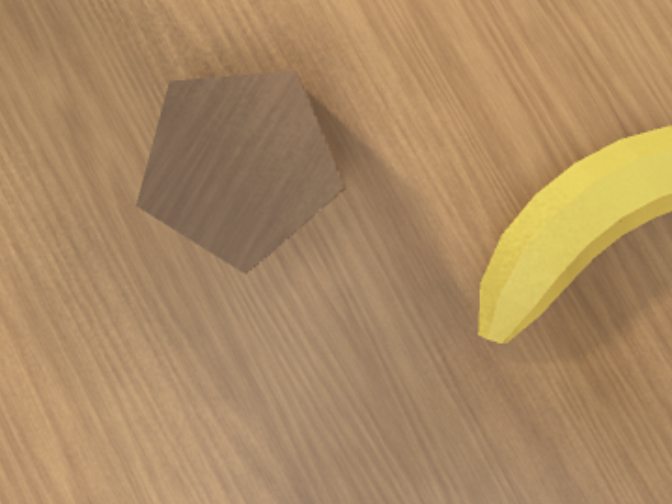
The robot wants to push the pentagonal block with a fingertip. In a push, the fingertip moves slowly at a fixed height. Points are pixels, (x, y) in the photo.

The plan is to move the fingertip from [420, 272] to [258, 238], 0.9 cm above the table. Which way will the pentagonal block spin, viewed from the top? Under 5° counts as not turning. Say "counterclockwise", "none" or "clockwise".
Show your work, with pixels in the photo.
In the photo, it goes mostly left.
The center of mass is at [247, 165]. Projected to the push's height, it's at [251, 166].
The push's line passes below the center of mass.
Pushing left, below the center of mass, turns it clockwise.
Answer: clockwise
